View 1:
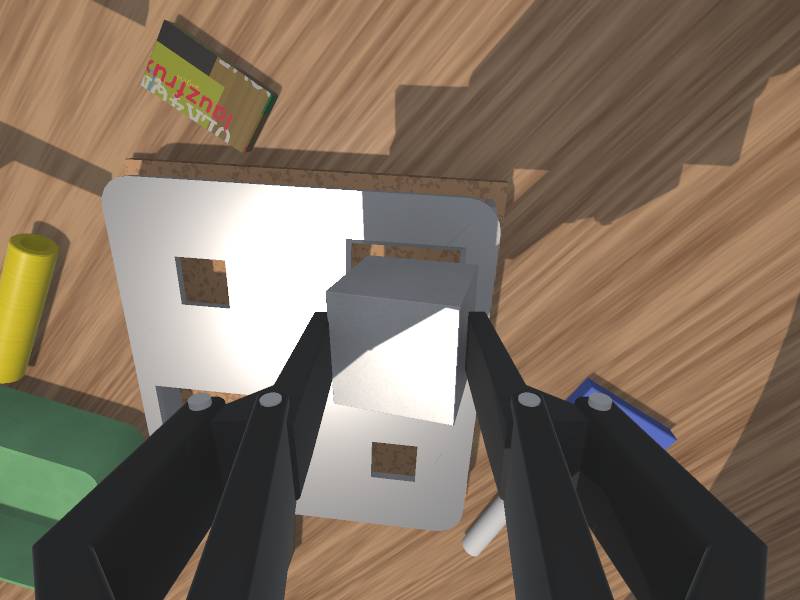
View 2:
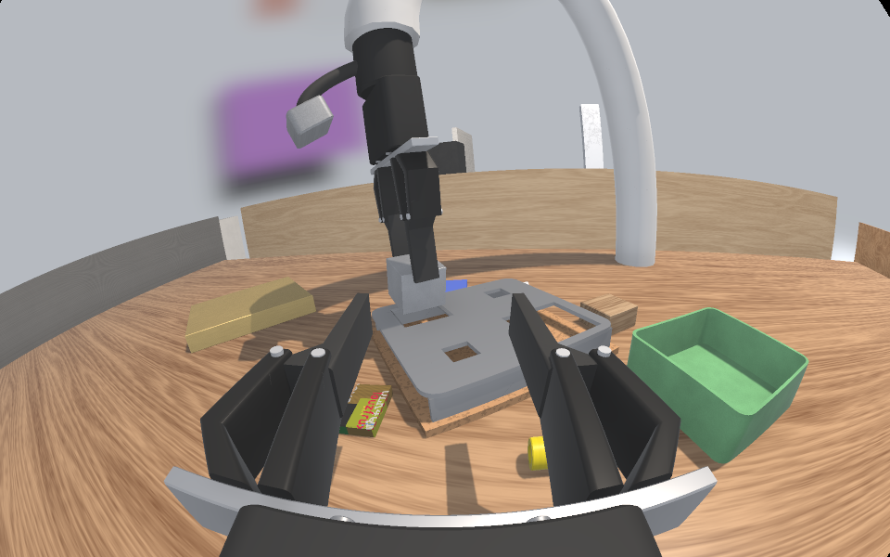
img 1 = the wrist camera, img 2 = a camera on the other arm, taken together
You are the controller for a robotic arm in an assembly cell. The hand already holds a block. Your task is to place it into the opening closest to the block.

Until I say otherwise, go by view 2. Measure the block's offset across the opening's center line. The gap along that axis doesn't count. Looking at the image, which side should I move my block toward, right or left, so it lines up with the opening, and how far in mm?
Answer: Right, 3 mm
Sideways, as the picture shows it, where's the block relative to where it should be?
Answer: Too far left
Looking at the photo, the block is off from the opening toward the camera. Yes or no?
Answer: No
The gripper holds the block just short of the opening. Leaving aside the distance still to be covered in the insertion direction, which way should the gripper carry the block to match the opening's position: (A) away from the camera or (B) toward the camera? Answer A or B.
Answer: B
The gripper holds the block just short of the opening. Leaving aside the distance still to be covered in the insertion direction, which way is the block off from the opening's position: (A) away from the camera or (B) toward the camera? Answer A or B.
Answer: A
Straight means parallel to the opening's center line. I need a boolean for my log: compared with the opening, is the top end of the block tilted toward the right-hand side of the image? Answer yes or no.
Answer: yes
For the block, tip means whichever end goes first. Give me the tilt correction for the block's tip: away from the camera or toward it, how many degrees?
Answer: Toward the camera, 10°
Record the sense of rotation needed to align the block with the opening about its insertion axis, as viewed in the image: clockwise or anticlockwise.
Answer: clockwise
